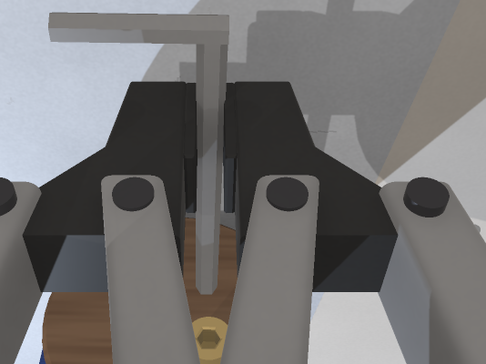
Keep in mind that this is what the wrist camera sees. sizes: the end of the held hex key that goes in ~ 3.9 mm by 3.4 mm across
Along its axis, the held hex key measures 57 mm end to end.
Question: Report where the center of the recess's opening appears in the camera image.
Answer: (208, 337)
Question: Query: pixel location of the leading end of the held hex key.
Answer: (206, 287)
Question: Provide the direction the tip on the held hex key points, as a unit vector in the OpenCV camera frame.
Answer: [-0.02, 0.71, 0.70]
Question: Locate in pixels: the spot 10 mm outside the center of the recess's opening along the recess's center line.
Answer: (208, 307)
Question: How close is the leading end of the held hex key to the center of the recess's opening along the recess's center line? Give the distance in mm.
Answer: 7.7 mm
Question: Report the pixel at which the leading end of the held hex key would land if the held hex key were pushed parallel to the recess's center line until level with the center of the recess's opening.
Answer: (206, 310)
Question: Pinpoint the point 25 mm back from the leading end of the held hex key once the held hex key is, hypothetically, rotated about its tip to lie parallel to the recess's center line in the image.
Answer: (206, 194)
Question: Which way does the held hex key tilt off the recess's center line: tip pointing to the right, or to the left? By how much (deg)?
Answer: 1 deg left
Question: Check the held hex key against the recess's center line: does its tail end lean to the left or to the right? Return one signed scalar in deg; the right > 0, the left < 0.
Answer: 1
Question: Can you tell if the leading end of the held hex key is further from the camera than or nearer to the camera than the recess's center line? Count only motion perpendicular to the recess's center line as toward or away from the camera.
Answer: further
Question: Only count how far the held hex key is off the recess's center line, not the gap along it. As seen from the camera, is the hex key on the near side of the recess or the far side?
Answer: far
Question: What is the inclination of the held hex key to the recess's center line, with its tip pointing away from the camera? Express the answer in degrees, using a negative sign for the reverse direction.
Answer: 0
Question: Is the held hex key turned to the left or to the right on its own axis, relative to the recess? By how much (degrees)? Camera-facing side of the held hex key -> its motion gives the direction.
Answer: 1 deg right
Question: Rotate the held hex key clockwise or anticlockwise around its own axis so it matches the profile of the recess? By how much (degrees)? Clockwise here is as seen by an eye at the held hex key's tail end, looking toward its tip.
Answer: 1 deg clockwise
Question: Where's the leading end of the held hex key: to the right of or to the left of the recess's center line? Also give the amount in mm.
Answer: 0.5 mm left
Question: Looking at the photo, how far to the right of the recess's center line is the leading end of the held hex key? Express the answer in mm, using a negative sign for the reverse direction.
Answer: -0.5
